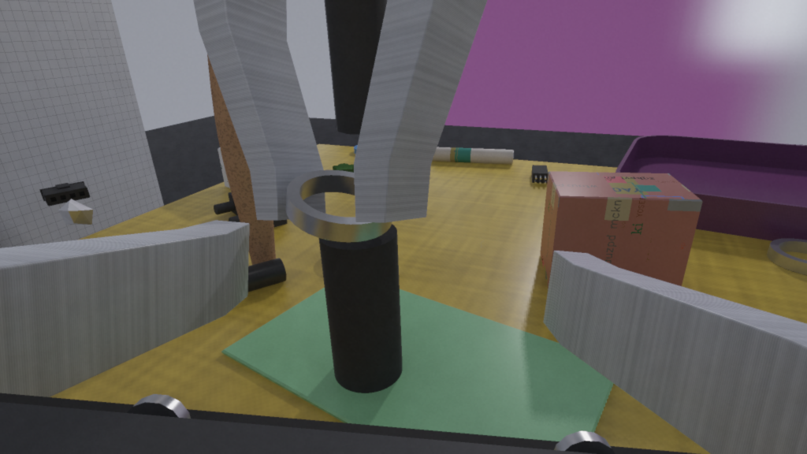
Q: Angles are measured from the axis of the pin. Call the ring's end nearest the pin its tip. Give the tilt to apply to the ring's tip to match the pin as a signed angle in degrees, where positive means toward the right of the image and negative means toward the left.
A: +11°
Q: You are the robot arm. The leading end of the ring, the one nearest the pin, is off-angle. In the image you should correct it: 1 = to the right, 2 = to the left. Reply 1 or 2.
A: 1
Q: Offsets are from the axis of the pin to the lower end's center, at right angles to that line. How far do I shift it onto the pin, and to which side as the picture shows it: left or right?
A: 5.0 mm to the right
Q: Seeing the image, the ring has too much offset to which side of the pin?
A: The left
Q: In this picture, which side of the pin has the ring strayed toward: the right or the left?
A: It has strayed toward the left.
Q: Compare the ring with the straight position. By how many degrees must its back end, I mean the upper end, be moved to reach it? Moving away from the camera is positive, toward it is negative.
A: +11°
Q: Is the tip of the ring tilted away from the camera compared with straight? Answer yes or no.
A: yes
